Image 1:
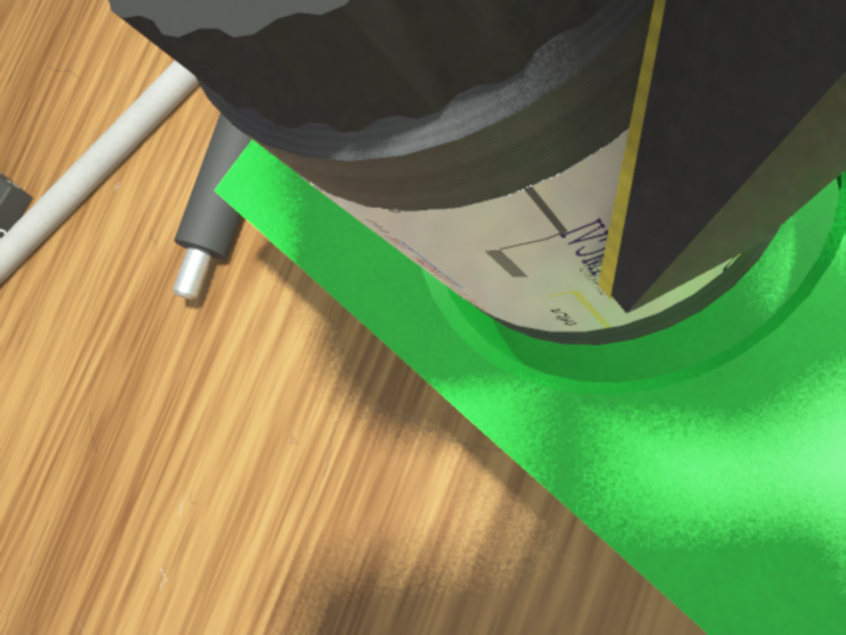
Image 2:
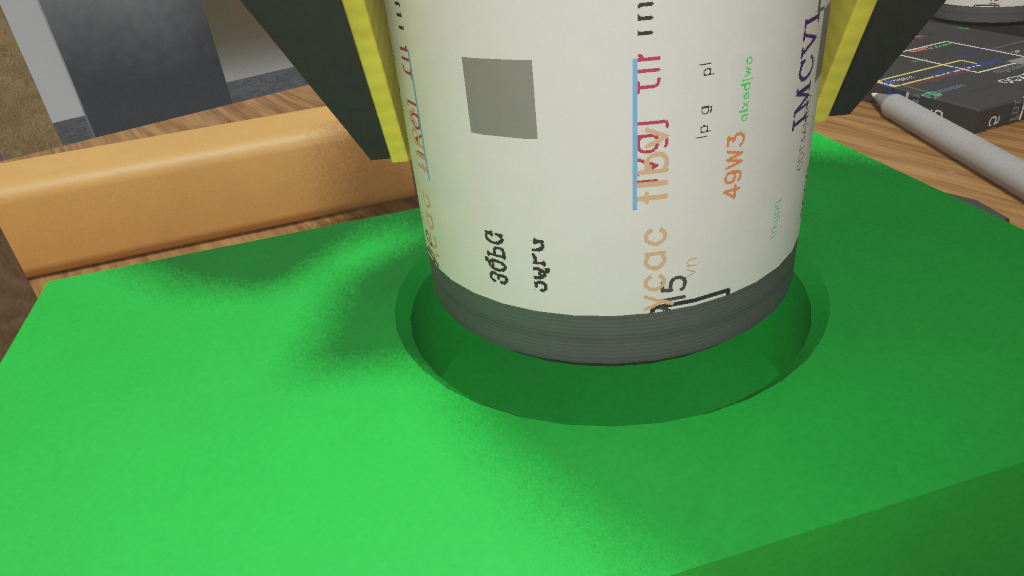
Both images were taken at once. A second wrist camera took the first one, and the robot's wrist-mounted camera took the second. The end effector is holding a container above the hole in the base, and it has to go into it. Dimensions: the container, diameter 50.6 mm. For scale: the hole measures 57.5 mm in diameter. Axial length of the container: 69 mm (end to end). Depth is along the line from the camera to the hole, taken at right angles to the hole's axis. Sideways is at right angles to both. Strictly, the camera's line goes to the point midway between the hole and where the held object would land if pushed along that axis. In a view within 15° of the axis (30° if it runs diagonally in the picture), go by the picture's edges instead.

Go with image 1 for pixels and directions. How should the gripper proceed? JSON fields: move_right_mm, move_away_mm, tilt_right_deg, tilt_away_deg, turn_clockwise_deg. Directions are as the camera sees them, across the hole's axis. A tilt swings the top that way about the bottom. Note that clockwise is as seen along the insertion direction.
{"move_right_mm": 0.7, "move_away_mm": -0.6, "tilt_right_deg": 0, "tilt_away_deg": 0, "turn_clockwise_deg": 0}
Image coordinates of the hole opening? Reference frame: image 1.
(610, 178)
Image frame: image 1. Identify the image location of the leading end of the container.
(601, 171)
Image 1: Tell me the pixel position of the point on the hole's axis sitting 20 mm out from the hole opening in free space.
(568, 106)
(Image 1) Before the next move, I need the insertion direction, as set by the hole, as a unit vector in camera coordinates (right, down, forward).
[0.45, 0.28, 0.85]
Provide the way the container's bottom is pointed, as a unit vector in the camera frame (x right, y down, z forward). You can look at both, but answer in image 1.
[0.45, 0.28, 0.85]
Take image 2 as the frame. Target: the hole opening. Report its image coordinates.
(602, 281)
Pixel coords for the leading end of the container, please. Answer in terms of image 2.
(606, 267)
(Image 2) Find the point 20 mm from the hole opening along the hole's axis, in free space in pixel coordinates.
(599, 152)
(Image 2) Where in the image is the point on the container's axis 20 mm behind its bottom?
(603, 136)
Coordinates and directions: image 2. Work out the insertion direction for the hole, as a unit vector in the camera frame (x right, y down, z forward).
[0.09, 0.85, 0.52]
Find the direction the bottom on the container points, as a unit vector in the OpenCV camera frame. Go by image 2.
[0.09, 0.85, 0.52]
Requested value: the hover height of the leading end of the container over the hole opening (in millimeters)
2.0
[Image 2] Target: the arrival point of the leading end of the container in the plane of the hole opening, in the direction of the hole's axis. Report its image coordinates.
(606, 278)
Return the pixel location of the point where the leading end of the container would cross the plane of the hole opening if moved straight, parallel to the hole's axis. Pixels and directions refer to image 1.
(604, 178)
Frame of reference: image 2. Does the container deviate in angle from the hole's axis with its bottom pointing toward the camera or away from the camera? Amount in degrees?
0°
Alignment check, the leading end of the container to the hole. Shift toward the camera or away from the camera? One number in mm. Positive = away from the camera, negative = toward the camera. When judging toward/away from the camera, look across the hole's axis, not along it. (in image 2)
-0.7
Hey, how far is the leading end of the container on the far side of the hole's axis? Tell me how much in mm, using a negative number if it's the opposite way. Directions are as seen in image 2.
0.7
